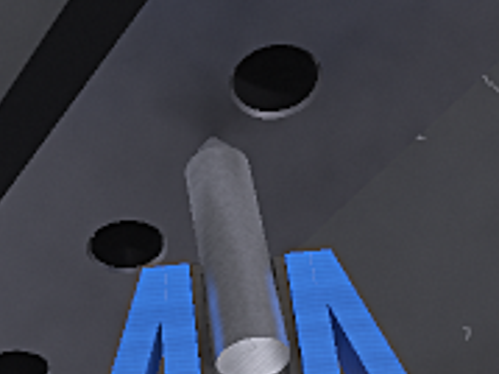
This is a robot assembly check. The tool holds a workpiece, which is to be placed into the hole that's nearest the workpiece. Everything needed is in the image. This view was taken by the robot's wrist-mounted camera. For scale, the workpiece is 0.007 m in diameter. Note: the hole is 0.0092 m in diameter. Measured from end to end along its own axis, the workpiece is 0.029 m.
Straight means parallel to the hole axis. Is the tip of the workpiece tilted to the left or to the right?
The tip is tilted to the left.
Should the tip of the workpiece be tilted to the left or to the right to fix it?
The tip should be tilted to the right.
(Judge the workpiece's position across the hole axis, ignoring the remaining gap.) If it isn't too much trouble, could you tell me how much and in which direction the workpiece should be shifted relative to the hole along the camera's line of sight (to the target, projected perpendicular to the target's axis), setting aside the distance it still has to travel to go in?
6.1 mm toward the camera
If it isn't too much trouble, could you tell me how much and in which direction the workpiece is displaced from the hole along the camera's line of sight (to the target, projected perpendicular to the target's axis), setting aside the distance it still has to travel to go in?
6.1 mm away from the camera
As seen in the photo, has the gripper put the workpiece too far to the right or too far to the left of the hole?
It has put it too far to the left.
